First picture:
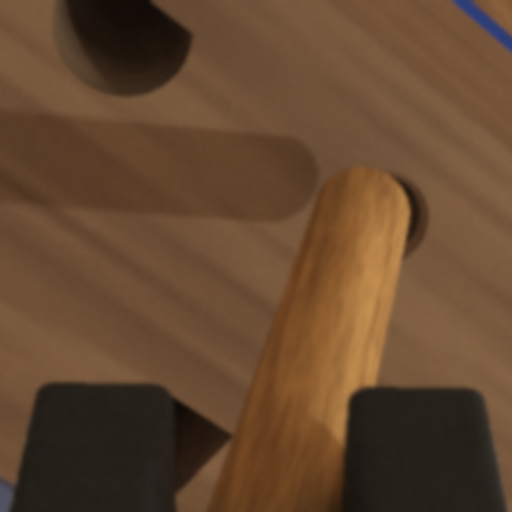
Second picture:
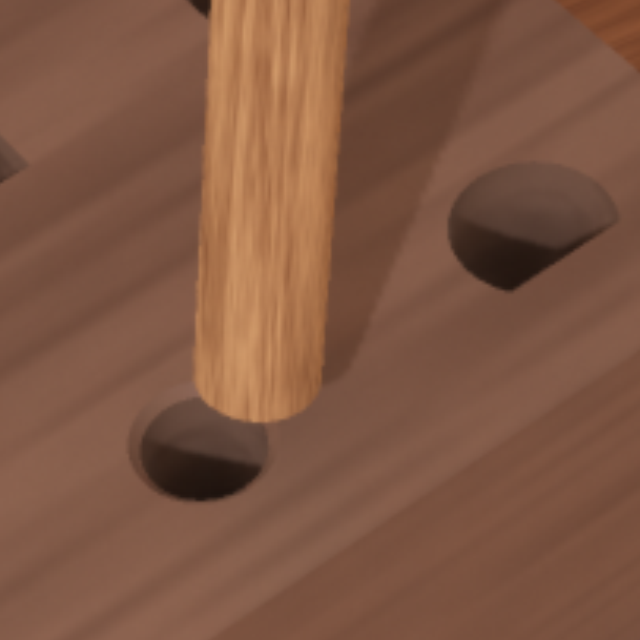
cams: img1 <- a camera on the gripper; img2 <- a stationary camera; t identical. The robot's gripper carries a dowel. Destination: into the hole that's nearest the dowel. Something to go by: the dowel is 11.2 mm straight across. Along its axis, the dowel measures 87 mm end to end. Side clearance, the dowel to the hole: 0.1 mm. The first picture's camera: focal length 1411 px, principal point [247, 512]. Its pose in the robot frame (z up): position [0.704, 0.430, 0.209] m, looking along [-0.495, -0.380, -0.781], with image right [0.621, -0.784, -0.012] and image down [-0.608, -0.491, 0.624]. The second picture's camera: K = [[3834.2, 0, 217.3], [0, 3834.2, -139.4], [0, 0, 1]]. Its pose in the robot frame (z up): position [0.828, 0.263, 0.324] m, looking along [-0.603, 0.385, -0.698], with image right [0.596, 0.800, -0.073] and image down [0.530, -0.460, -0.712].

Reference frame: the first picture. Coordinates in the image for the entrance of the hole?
[374, 220]
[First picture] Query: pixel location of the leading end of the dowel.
[362, 210]
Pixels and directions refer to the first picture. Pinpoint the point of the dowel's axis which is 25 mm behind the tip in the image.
[336, 303]
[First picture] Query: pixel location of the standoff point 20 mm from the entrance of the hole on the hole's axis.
[384, 302]
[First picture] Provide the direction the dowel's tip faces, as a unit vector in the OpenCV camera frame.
[0.17, -0.56, 0.81]
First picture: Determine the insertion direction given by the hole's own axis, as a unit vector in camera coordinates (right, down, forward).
[0.01, -0.62, 0.78]
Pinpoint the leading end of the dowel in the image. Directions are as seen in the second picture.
[257, 381]
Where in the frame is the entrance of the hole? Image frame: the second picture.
[203, 440]
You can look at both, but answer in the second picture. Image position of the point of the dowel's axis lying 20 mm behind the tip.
[267, 209]
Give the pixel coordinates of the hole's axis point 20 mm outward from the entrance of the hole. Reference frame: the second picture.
[185, 297]
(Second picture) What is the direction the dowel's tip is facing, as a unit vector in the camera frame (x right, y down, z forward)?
[-0.04, 0.80, 0.60]
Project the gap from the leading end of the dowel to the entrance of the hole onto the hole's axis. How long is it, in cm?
0.71 cm
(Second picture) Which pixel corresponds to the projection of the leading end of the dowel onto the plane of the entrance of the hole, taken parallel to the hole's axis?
[262, 430]
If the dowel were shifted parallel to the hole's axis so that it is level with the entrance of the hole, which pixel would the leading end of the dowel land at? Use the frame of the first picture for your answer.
[359, 183]
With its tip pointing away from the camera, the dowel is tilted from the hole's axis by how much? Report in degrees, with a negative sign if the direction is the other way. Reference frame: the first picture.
5.6
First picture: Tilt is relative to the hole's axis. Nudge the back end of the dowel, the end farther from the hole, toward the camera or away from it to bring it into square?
Away from it
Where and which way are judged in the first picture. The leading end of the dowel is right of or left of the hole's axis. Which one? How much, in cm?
left, 0.13 cm
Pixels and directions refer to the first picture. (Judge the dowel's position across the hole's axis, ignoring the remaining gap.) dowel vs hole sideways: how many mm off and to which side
1.3 mm, left
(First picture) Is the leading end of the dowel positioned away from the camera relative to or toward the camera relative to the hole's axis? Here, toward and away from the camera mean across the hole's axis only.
toward
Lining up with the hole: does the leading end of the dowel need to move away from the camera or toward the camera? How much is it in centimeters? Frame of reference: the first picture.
away, 0.51 cm
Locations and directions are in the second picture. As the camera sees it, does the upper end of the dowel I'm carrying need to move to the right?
No
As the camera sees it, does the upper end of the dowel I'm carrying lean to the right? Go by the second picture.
Yes
